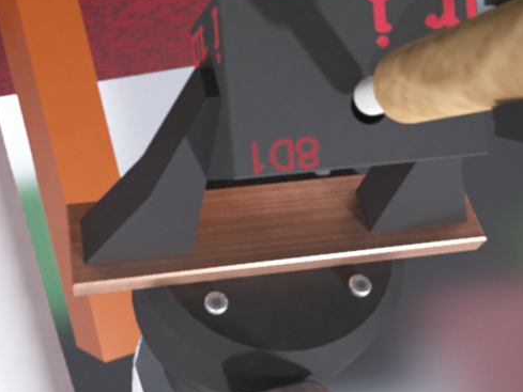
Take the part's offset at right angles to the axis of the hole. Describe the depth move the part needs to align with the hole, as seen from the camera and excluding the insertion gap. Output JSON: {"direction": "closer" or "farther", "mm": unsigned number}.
{"direction": "farther", "mm": 0.8}
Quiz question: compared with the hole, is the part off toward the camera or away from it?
Toward it
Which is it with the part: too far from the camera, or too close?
Too close to the camera, 0.8 mm.
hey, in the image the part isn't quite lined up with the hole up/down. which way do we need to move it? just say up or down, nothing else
down
